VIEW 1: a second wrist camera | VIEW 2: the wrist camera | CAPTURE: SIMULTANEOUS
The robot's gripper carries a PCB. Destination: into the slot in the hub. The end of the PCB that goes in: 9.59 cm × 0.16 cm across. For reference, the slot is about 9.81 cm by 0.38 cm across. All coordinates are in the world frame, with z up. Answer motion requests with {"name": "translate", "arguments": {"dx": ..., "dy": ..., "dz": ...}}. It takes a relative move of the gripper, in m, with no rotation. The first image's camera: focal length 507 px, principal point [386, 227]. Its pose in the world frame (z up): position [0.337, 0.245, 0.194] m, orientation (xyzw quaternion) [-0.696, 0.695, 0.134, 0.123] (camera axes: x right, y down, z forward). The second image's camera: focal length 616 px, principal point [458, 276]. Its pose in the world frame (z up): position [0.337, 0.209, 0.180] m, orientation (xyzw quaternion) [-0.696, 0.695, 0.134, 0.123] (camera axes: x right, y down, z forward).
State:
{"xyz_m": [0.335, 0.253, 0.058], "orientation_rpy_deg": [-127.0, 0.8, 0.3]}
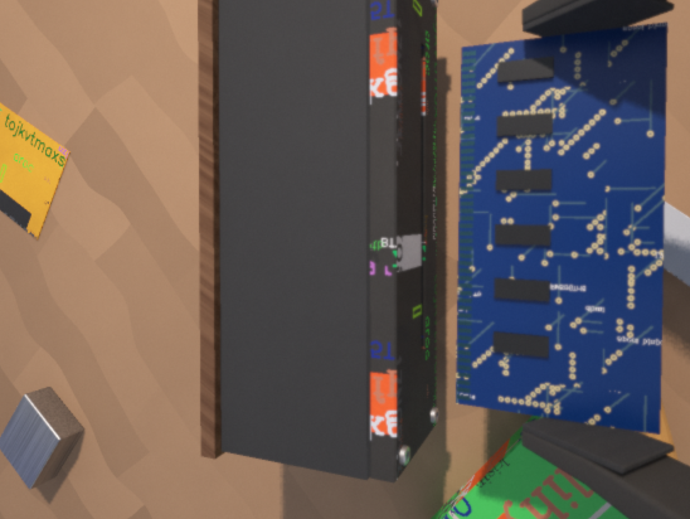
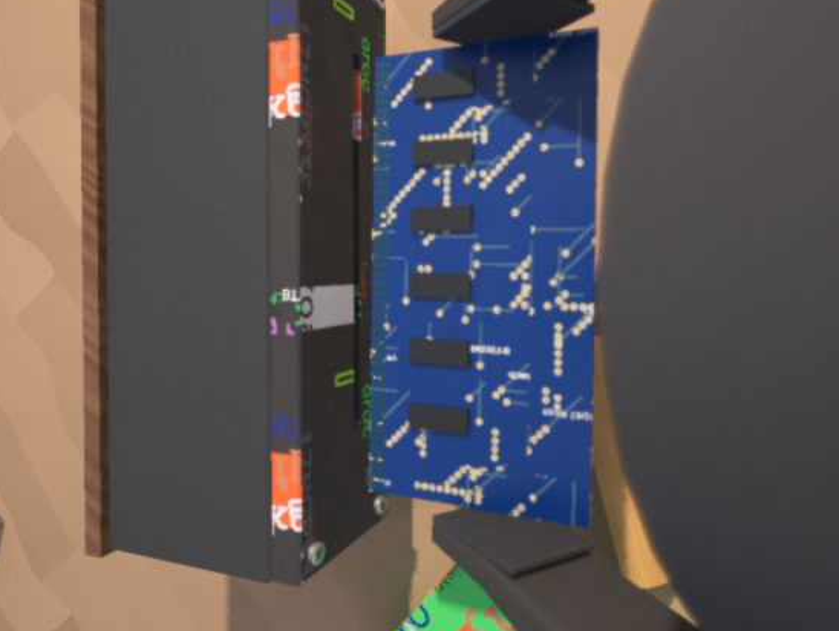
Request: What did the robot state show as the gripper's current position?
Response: [0.335, 0.253, 0.058]
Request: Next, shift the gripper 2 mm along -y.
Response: {"name": "translate", "arguments": {"dx": 0.000, "dy": -0.002, "dz": 0.000}}
